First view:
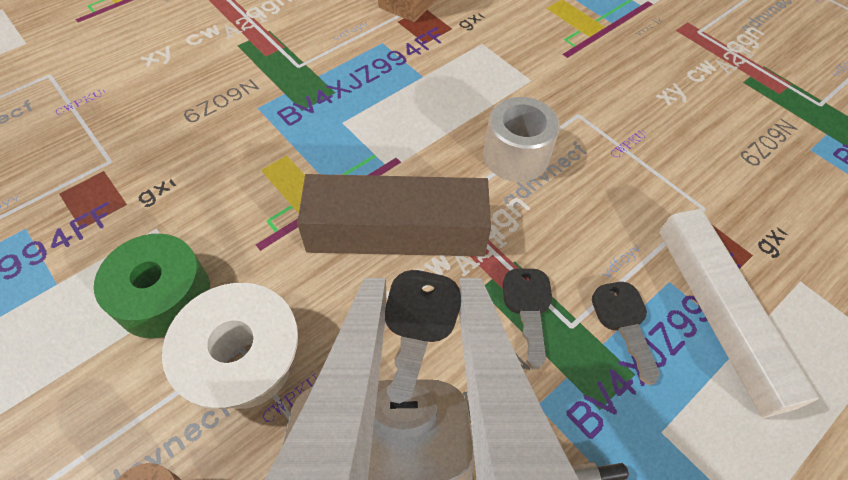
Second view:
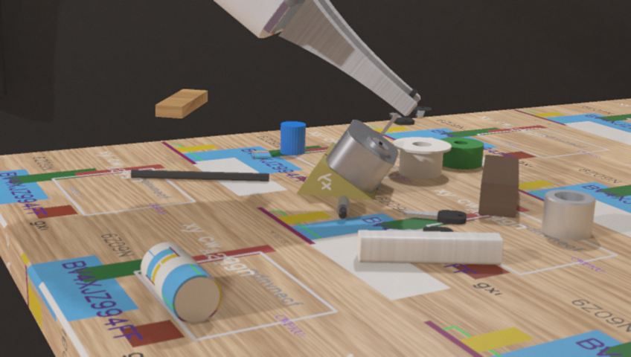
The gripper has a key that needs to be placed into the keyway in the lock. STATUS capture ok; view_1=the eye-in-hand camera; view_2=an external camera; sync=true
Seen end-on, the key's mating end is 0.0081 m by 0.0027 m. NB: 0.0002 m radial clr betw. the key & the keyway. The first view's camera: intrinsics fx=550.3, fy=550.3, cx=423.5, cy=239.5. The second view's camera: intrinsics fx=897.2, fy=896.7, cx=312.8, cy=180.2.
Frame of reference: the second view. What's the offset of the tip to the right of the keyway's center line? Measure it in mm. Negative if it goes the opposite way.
-3.4
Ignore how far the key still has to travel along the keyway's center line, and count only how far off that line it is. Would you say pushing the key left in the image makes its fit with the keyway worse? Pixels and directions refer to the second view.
Yes
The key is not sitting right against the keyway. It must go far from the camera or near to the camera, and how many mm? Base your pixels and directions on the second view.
Near to the camera, by 2.1 mm.
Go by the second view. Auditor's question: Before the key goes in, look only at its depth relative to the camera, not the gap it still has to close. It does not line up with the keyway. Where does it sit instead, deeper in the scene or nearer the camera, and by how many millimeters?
Deeper in the scene, 2.1 mm
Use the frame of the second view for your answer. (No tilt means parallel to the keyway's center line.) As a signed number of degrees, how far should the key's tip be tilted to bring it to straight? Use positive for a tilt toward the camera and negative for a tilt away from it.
+13.7°
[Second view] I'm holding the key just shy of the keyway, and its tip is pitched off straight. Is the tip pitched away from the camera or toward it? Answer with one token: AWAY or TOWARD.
AWAY
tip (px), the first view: (396, 399)
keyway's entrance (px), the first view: (403, 405)
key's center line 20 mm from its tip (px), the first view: (411, 345)
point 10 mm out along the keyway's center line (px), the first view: (403, 379)
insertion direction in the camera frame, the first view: [0.00, 0.90, 0.43]
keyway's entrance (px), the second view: (380, 143)
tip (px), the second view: (381, 134)
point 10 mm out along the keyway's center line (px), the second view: (388, 132)
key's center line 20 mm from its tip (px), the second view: (396, 115)
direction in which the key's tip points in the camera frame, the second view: [-0.50, 0.68, 0.54]
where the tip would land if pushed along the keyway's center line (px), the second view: (377, 140)
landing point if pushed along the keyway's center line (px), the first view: (396, 412)
